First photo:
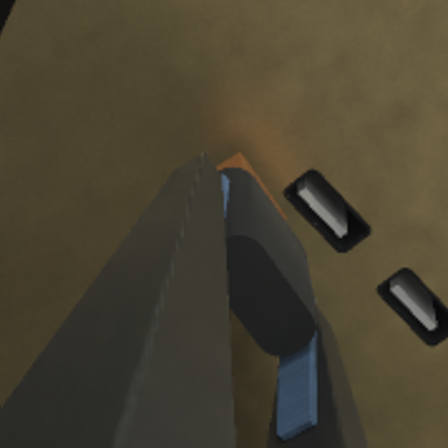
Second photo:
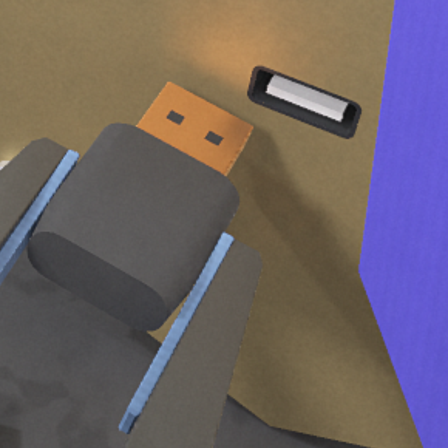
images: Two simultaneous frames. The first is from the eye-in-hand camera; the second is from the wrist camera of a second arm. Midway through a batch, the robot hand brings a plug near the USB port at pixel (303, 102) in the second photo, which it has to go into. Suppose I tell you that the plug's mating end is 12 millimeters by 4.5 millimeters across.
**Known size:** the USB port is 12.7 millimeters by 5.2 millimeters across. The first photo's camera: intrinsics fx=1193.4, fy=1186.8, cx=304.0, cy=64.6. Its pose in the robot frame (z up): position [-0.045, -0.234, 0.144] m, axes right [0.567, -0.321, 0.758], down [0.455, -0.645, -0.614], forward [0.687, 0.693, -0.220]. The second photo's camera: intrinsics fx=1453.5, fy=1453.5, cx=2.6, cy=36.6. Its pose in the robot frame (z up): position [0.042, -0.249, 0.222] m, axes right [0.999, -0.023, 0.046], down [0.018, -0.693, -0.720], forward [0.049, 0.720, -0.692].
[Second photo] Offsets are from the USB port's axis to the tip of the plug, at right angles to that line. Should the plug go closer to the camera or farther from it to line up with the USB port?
Closer
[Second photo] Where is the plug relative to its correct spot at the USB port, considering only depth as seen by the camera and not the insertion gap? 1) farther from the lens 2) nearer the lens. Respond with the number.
1
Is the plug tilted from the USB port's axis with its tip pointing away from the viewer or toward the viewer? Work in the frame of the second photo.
Away
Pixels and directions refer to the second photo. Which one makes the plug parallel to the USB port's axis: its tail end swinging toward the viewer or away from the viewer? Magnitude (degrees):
Away, 6°
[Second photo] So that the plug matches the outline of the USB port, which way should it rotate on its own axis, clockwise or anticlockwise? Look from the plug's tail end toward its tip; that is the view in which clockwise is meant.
Anticlockwise
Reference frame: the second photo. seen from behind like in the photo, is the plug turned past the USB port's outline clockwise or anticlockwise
clockwise
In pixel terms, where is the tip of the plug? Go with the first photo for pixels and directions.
[250, 191]
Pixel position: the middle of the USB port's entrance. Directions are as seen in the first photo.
[327, 211]
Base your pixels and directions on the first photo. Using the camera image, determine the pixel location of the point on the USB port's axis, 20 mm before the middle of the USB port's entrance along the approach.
[330, 280]
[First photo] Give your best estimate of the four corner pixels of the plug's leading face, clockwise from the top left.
[213, 167], [240, 151], [286, 215], [259, 231]
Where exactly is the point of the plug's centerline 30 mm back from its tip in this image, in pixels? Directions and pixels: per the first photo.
[259, 285]
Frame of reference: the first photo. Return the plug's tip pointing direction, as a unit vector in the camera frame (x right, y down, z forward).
[-0.08, -0.27, 0.96]
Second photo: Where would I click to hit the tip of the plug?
[205, 114]
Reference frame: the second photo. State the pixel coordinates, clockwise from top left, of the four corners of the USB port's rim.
[258, 67], [357, 106], [348, 136], [251, 97]
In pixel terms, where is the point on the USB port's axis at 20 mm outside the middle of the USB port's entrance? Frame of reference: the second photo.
[243, 212]
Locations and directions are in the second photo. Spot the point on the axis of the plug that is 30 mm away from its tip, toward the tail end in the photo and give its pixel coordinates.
[107, 264]
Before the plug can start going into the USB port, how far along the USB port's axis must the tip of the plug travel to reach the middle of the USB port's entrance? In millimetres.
3.0 mm
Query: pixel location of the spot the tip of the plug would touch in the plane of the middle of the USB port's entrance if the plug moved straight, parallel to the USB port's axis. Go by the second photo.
[214, 100]
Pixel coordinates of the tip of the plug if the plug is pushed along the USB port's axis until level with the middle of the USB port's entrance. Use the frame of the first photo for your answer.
[251, 183]
